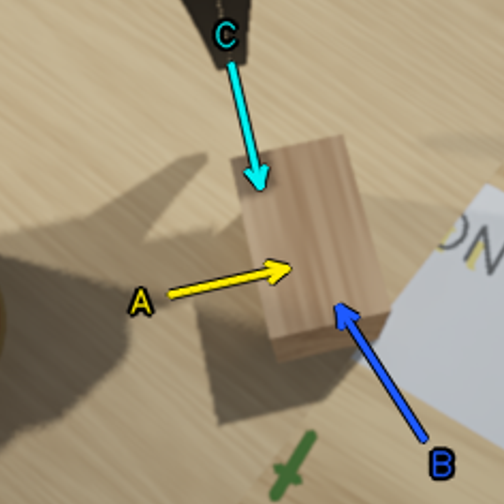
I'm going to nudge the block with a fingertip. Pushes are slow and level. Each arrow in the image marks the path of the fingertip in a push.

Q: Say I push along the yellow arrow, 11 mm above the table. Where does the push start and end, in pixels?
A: From [171, 294] to [286, 268]

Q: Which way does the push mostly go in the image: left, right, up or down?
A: right

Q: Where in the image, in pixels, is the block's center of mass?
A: [308, 254]

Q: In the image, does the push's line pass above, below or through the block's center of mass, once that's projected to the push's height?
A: Through it

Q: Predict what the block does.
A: It slides along with almost no turn.
